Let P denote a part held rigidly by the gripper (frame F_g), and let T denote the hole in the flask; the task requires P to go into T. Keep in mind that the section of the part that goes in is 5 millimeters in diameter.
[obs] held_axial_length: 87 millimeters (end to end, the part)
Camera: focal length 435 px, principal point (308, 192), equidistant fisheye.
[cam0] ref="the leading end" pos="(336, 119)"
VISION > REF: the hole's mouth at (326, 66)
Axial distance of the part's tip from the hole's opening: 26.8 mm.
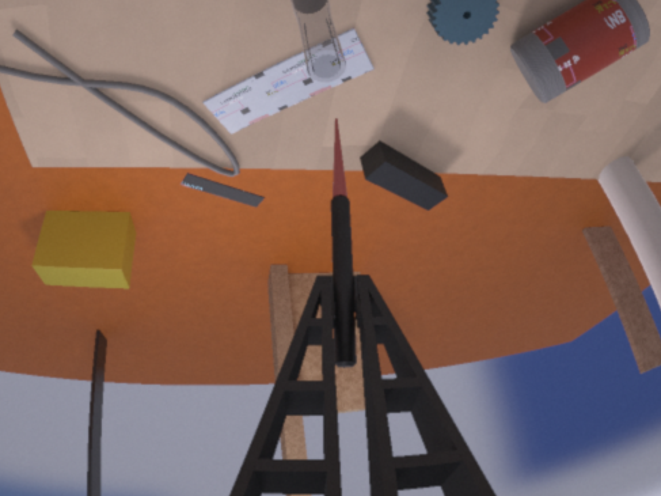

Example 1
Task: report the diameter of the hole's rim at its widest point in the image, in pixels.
29 px

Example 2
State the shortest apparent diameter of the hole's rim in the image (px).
23 px

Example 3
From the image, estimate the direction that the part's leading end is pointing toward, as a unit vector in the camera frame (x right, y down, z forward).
[0.00, -0.86, 0.51]

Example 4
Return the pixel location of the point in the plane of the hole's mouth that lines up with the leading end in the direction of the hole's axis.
(326, 76)

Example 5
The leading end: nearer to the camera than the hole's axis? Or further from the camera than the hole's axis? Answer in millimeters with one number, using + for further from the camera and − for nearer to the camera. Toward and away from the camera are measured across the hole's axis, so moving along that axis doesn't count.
5

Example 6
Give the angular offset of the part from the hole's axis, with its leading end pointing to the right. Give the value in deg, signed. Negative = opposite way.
8

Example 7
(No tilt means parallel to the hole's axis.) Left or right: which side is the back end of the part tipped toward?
Left

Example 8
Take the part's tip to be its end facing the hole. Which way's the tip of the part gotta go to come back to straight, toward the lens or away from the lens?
Away

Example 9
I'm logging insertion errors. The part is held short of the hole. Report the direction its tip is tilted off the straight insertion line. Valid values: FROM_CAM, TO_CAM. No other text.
TO_CAM
